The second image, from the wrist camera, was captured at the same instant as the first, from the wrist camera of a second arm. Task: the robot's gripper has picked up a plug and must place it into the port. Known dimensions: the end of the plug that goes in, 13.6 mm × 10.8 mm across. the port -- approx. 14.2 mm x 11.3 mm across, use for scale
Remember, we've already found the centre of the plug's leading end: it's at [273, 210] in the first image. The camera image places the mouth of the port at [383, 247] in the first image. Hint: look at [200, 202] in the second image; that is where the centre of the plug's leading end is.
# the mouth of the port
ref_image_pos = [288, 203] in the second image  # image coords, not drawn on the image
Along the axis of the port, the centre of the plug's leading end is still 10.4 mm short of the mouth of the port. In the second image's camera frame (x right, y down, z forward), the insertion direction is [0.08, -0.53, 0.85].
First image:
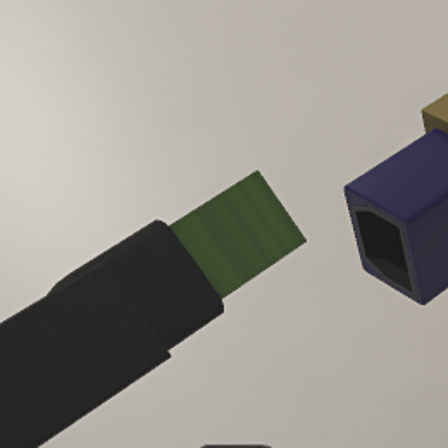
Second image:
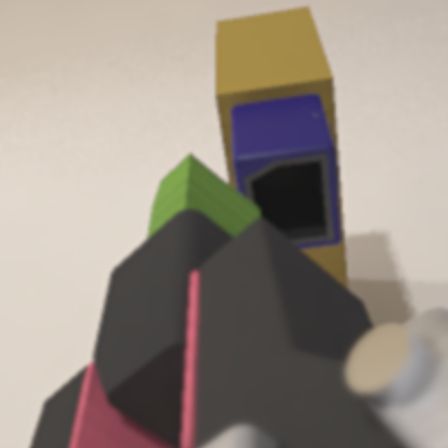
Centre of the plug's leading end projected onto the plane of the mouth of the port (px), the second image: [201, 169]
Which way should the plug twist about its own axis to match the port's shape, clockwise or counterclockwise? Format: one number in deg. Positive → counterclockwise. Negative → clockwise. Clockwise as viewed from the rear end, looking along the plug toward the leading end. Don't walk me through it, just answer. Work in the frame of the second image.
-38
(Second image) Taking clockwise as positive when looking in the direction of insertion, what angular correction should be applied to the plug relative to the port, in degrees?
38°
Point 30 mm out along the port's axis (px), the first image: [235, 349]
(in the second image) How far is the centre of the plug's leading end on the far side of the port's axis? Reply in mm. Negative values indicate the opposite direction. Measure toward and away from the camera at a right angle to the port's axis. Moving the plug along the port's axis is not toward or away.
-7.3
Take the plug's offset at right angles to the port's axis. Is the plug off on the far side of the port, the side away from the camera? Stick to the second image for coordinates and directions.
No
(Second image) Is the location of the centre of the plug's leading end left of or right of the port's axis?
Left
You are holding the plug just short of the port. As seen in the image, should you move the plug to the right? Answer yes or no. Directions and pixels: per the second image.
Yes
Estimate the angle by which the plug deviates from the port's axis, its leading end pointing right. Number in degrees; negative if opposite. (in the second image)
+1
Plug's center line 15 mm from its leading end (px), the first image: [195, 261]
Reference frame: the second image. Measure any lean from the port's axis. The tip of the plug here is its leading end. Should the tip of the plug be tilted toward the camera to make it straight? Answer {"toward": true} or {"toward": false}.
{"toward": false}
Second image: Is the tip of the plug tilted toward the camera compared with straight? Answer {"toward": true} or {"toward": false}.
{"toward": true}
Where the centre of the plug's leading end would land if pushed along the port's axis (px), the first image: [322, 179]
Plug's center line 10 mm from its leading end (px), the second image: [197, 242]
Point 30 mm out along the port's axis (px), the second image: [307, 322]
